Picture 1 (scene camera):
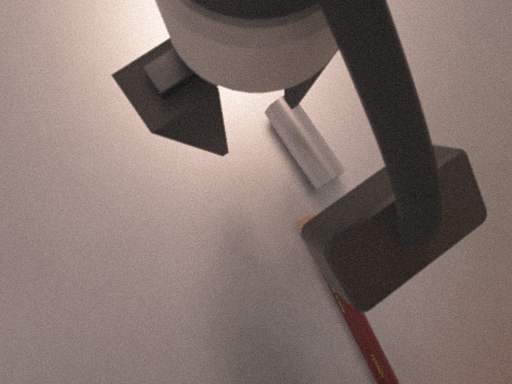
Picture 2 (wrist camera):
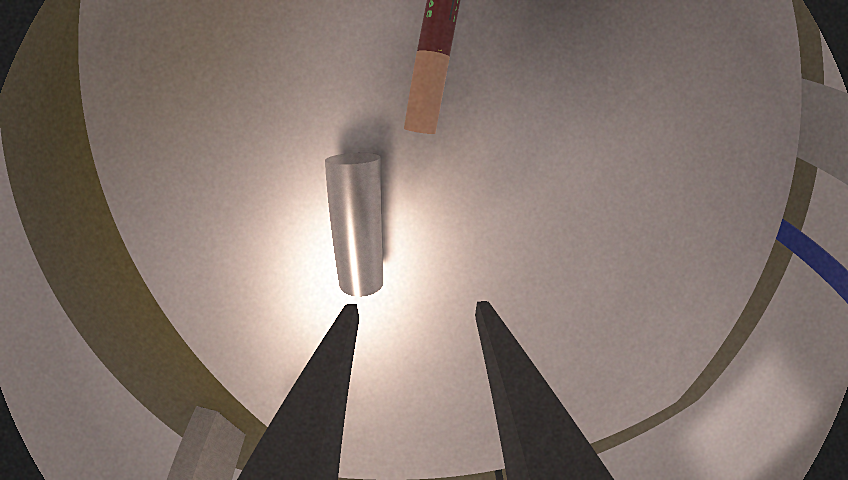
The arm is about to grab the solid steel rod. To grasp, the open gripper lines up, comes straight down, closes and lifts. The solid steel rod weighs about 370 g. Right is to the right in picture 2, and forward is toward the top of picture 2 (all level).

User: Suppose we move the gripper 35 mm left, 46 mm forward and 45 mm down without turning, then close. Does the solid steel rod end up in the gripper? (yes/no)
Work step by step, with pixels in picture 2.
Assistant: Open fingertips: [300, 186] and [398, 181]
Their height above the table: 13 mm
Way in: clear.
The fingers overlap it by 15 mm from their tips.
Width at the pads: 27 mm
Once gripped, the pads press on it head-on.
Weight: about 370 g
Center of mass: [356, 226], 25 mm horizontally from the middle of where it's gripped
The pads can hold that.
Answer: yes

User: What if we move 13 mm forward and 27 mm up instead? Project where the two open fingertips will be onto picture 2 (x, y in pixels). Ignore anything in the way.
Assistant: [342, 334] and [493, 331]

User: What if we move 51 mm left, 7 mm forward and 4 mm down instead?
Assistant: [261, 290] and [364, 293]

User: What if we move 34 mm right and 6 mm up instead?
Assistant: [433, 320] and [547, 311]

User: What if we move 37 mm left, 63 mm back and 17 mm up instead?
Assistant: [311, 402] and [401, 408]

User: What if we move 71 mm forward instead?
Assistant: [335, 151] and [493, 149]

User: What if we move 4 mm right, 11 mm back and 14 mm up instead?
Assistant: [367, 348] and [487, 345]

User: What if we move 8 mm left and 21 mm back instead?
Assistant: [348, 339] and [455, 338]
